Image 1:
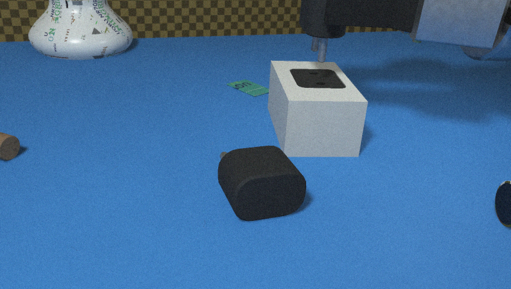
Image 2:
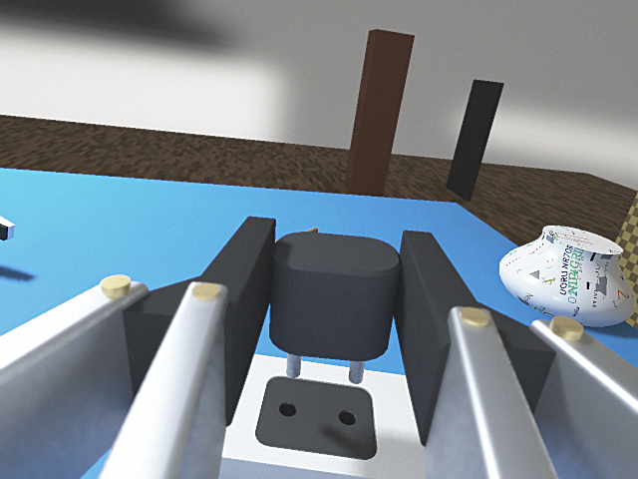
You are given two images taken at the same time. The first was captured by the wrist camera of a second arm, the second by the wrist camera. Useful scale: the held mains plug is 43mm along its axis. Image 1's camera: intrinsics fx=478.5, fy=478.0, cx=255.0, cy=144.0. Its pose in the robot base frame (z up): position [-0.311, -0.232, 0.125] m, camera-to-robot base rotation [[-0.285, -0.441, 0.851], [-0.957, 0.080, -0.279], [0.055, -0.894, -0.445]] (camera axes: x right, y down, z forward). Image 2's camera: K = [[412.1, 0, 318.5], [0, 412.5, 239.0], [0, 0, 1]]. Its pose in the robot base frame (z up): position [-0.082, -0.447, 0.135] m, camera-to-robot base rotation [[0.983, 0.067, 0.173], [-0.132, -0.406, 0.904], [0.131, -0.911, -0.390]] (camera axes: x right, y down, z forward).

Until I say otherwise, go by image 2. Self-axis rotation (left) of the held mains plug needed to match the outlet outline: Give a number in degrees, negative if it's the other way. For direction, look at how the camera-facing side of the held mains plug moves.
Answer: 0.0
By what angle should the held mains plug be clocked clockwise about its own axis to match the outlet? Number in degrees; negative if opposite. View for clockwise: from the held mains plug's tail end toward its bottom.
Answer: 0.0
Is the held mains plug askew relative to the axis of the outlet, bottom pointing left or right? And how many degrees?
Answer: 3.2 degrees right
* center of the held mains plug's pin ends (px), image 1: [317, 55]
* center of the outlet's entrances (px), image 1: [316, 77]
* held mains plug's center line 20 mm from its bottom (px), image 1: [322, 22]
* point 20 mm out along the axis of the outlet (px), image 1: [320, 45]
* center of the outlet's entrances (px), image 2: [318, 413]
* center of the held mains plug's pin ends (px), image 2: [324, 377]
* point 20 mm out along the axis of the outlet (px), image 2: [326, 363]
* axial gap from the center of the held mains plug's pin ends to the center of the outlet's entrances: 13.7 mm
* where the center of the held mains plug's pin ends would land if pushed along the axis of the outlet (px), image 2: [318, 410]
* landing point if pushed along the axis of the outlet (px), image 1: [315, 77]
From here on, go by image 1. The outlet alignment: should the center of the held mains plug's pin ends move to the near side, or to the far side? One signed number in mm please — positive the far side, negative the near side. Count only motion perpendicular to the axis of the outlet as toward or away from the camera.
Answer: 0.2
